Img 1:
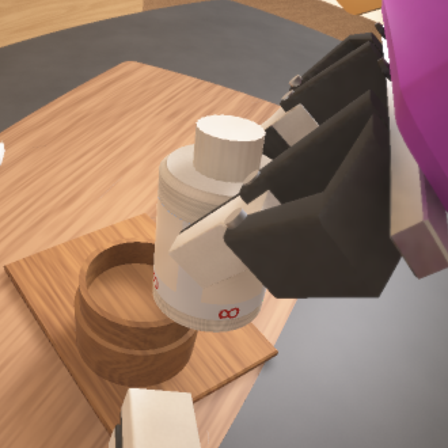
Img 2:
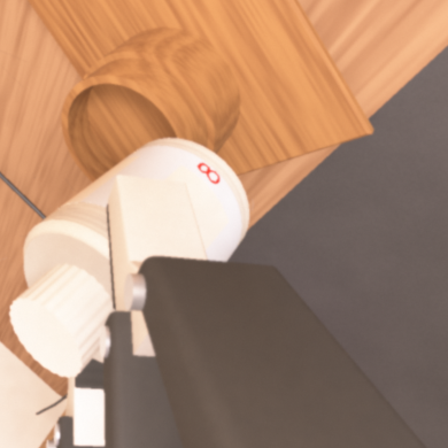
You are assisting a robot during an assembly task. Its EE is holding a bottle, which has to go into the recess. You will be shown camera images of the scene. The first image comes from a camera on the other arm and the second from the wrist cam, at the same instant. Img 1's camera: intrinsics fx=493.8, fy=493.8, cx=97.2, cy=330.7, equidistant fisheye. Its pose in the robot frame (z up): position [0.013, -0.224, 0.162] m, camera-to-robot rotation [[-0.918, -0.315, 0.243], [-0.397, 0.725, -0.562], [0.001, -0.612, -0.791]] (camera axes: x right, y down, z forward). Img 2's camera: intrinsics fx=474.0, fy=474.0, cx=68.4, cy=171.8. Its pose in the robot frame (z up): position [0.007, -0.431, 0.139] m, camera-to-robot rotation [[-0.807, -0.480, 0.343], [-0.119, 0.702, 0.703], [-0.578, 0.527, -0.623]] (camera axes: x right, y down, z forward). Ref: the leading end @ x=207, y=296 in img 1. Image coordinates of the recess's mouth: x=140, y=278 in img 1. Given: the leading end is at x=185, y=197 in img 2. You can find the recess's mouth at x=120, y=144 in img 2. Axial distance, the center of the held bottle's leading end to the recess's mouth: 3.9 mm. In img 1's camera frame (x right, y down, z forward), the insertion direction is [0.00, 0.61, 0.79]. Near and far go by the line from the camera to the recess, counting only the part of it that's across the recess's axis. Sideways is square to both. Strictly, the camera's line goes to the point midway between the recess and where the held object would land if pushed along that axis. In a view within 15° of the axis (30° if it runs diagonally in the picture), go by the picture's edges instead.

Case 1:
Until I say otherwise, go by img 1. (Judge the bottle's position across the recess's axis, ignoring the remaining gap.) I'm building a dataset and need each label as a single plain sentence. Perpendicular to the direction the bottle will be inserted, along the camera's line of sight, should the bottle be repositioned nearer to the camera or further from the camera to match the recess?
It should be repositioned further from the camera.
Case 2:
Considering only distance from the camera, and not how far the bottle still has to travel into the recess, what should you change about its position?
Move it farther from the camera
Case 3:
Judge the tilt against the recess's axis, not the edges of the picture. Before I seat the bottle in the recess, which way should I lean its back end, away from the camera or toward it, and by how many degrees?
Toward the camera, by 6 degrees.
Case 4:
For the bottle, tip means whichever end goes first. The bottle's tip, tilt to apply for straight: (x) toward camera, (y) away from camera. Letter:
y
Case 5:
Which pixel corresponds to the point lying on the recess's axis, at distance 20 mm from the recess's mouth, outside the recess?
x=144, y=235
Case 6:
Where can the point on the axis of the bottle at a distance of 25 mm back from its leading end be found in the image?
x=216, y=234
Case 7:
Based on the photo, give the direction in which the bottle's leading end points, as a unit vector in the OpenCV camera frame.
[0.03, 0.70, 0.71]
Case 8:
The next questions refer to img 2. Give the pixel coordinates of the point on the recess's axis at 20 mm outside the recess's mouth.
x=82, y=180
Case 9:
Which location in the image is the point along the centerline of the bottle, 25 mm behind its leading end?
x=138, y=244
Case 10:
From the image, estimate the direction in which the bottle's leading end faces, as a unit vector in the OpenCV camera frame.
[0.62, -0.42, 0.66]
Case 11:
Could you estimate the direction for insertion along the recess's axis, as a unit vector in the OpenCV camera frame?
[0.58, -0.53, 0.62]
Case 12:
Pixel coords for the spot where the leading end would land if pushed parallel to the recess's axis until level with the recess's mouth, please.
x=191, y=189
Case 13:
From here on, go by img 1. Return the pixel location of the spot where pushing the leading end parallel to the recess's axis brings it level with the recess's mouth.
x=205, y=304
